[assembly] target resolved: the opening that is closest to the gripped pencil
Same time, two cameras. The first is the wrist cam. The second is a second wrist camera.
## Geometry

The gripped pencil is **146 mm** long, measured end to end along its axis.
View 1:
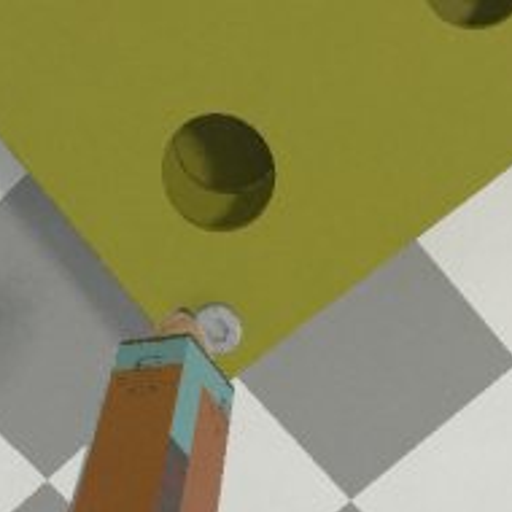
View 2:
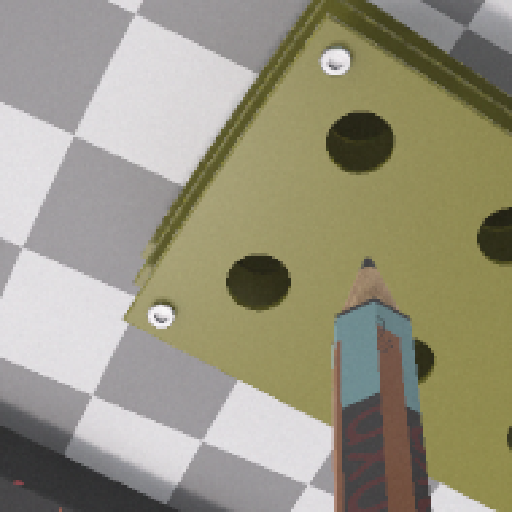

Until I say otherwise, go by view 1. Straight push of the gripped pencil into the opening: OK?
Yes. It's lined up and straight, so push it straight in.
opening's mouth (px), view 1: (218, 173)
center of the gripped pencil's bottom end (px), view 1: (184, 312)
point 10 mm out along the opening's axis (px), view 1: (212, 202)
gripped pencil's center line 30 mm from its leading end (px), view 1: (154, 452)
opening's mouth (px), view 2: (360, 143)
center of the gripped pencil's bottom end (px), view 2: (367, 260)
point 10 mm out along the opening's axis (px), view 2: (361, 166)
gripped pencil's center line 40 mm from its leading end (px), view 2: (377, 438)
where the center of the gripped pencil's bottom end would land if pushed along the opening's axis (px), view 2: (361, 142)
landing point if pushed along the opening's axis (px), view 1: (216, 174)
